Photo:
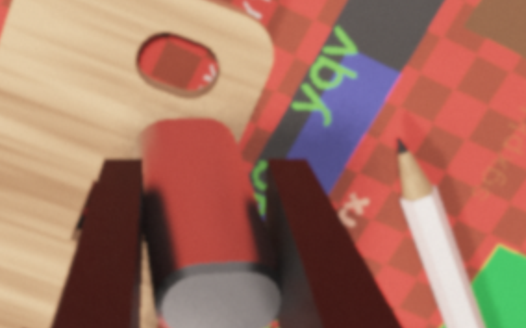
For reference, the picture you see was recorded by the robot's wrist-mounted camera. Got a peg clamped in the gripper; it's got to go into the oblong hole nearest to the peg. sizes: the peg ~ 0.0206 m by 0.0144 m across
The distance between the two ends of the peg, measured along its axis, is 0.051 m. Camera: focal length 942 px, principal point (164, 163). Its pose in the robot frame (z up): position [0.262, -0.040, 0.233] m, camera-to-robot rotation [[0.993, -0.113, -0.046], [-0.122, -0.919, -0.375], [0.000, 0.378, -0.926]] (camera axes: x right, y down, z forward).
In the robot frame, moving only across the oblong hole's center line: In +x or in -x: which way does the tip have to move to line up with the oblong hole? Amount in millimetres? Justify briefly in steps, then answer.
Move right ≈ -0.5 mm, along [1.00, -0.07, 0.00]
Move away from the camera ≈ -3.6 mm, along [-0.07, -1.00, 0.00]
x: -0.5 × 1.0 + -3.6 × -0.07 = -0.2 mm
Answer: -x, 0.2 mm
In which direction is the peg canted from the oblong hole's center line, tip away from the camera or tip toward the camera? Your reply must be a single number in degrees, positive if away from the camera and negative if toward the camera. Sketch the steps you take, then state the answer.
Tip at (184, 147)
50 mm back along its center line: (220, 302)
If it were straight, that would be at (190, 269)
The difference has a component of 36.5 px away from the camera
At about 5.81 px/mm, that's 36.5 / 5.81 = 6.3 mm
Its rear end leans asin(6.3 / 50) = 7° that way, so its tip points toward the camera
Answer: -7
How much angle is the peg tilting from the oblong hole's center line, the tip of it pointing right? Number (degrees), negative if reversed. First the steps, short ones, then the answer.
Tip at (184, 147)
50 mm back along its center line: (220, 302)
If it were straight, that would be at (190, 269)
The difference has a component of 29.1 px right
At about 6.64 px/mm, that's 29.1 / 6.64 = 4.4 mm
Its rear end leans asin(4.4 / 50) = 5° that way, so its tip points left
Answer: -5
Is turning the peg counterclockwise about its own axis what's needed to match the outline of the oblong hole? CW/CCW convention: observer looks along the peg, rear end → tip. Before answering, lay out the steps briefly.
Across its tip, its midline runs from (139, 149) to (228, 145)
Matched to the oblong hole, that would run from (142, 134) to (225, 160)
So it's rolled about 21° counterclockwise
Answer: no
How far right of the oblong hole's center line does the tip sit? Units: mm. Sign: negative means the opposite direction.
+0.5
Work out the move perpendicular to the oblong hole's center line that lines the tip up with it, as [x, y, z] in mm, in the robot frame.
[-0.3, 3.6, 0.0]
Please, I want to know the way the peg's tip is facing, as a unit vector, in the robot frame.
[-0.08, 0.13, -0.99]
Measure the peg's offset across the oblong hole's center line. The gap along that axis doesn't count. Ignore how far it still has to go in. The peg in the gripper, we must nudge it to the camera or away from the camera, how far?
To the camera, 3.6 mm.
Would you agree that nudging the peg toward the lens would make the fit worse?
No
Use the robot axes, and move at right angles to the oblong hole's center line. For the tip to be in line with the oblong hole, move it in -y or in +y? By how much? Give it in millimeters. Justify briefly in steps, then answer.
Move right ≈ -0.5 mm, along [1.00, -0.07, 0.00]
Move away from the camera ≈ -3.6 mm, along [-0.07, -1.00, 0.00]
y: -0.5 × -0.07 + -3.6 × -1.0 = 3.6 mm
Answer: +y, 3.6 mm
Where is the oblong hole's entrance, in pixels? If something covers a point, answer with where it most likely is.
(177, 65)
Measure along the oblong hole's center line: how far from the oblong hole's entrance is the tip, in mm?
45.2 mm
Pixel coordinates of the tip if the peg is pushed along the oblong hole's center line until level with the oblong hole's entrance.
(180, 80)
